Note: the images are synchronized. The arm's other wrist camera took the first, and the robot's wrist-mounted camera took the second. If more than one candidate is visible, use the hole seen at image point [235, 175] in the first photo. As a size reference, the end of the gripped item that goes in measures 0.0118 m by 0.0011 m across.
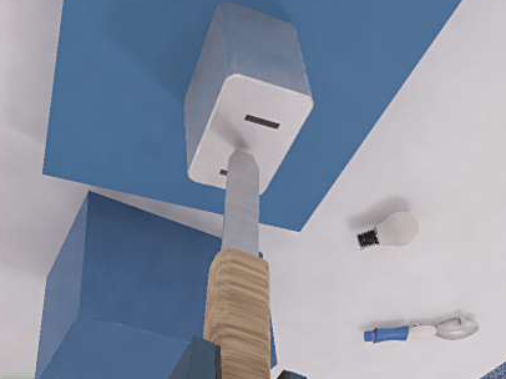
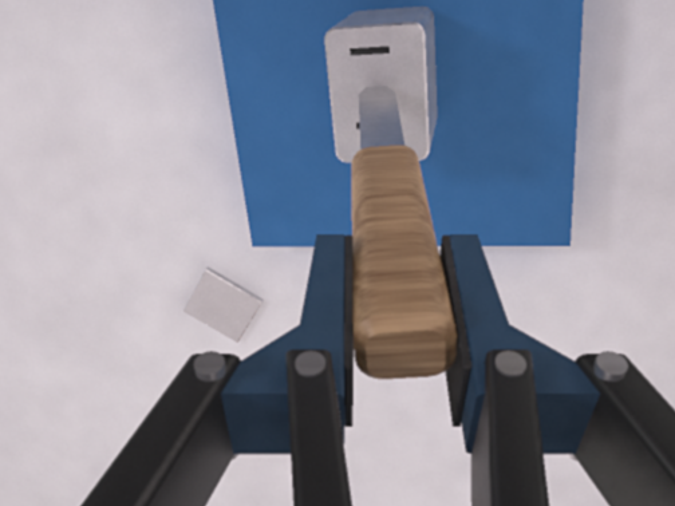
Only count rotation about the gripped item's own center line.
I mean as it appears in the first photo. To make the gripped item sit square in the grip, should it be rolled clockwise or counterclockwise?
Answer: Clockwise
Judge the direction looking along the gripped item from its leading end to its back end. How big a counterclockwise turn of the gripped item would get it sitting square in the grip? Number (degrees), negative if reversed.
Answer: 4.1
